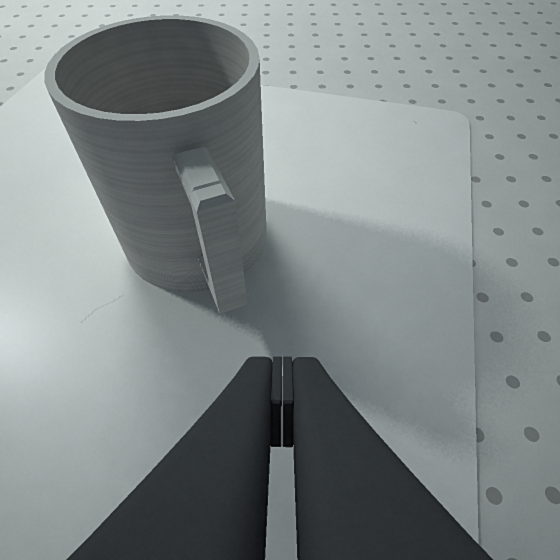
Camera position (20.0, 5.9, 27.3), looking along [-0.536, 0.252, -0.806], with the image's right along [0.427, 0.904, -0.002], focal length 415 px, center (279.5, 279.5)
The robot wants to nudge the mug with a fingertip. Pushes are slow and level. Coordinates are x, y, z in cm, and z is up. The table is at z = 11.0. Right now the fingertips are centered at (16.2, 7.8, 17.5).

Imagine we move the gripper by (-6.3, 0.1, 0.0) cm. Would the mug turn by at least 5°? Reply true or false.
false

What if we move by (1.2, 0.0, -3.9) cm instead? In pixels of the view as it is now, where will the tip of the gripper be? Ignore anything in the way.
(298, 458)
